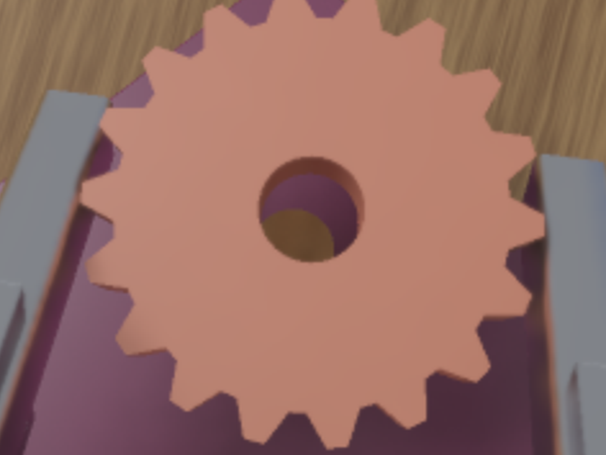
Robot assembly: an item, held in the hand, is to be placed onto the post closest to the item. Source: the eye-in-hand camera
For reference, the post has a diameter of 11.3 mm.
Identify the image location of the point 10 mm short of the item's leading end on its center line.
(311, 212)

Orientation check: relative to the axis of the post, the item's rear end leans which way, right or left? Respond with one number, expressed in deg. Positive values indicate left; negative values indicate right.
0

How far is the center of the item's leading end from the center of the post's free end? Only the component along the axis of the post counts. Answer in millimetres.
Hard to tell when looking along the axis: roughly 6 to 24 mm. A side view would settle it.

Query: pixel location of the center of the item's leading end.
(309, 222)

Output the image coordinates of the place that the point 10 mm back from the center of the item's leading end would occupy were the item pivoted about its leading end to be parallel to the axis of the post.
(311, 212)

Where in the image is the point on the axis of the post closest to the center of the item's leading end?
(293, 239)

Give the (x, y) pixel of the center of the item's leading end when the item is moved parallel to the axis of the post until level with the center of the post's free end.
(308, 234)

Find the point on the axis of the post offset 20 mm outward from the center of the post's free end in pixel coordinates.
(293, 234)

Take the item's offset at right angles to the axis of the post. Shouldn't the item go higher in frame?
No

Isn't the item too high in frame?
Yes

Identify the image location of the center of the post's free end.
(293, 250)
